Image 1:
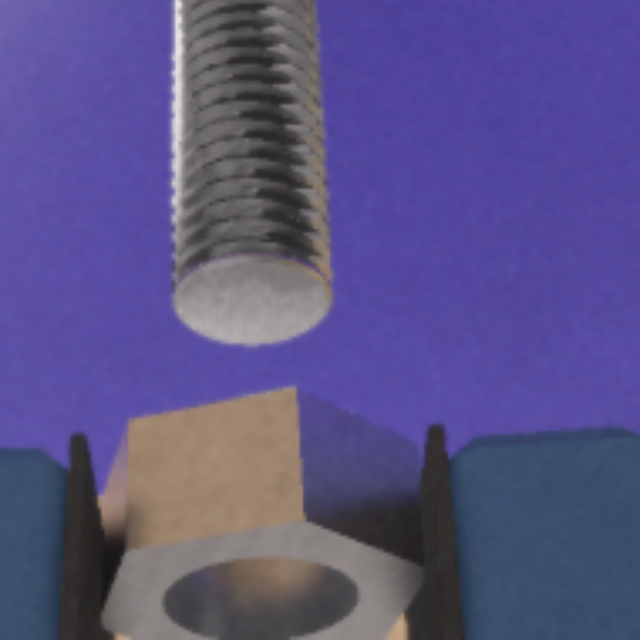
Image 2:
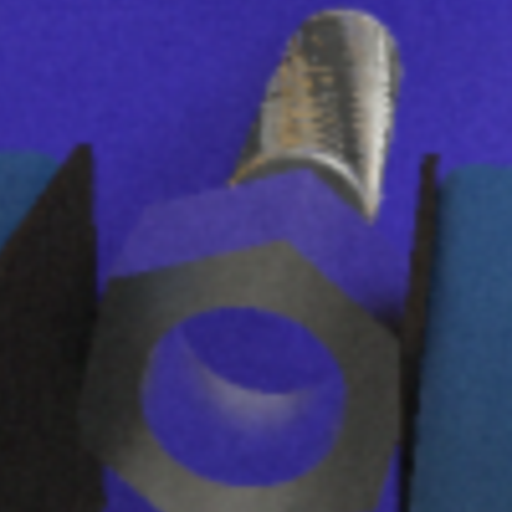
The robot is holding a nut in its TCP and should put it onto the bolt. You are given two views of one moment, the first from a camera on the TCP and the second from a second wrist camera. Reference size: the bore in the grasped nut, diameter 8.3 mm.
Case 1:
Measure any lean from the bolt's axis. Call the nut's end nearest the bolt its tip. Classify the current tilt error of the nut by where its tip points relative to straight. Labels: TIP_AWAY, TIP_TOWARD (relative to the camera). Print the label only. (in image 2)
TIP_TOWARD
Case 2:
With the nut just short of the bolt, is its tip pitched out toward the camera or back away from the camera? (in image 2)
Out toward the camera
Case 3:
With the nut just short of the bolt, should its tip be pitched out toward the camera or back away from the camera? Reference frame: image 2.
Back away from the camera
